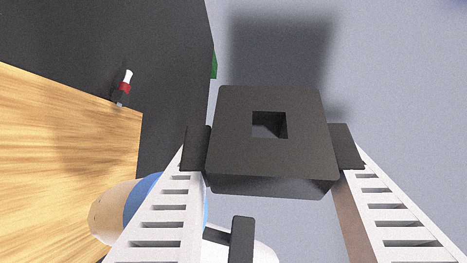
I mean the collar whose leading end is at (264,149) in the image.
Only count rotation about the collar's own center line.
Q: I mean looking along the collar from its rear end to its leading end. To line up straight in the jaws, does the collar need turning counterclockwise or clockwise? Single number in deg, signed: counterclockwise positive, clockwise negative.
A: 4

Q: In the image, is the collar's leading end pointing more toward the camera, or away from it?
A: Away

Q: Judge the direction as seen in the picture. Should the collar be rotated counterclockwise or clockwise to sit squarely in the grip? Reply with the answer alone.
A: Counterclockwise
